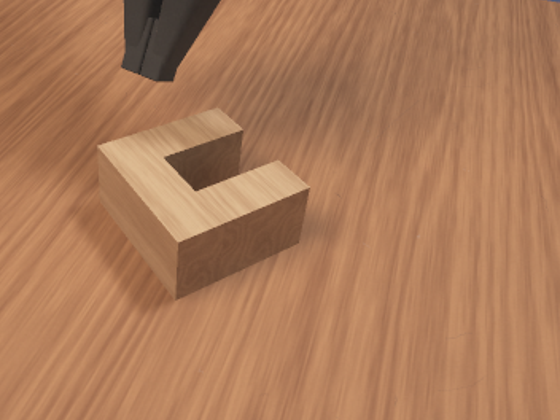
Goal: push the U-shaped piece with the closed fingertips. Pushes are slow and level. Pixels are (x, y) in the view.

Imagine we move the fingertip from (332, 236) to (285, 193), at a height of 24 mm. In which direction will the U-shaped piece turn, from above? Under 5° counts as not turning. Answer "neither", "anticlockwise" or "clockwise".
anticlockwise
